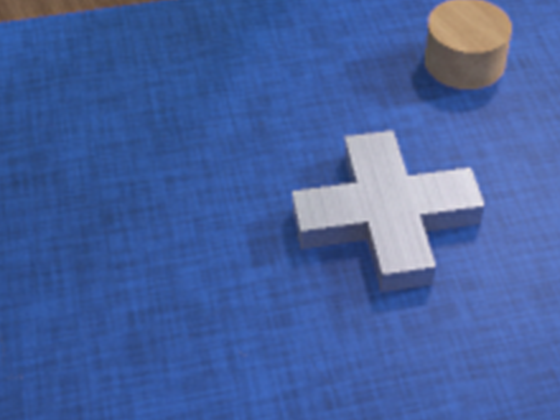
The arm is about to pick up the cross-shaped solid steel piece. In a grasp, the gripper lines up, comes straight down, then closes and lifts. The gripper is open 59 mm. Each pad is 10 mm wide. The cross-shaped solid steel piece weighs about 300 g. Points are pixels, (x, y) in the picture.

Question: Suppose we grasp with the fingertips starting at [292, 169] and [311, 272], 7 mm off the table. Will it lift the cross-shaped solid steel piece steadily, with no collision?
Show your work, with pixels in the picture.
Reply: Way in: clear.
The fingers overlap it by 5 mm from their tips.
Width at the pads: 21 mm
Once gripped, the pads press on it head-on.
Weight: about 300 g
Center of mass: [387, 207], 38 mm horizontally from the middle of where it's gripped
The pads can hold that.
Answer: Yes
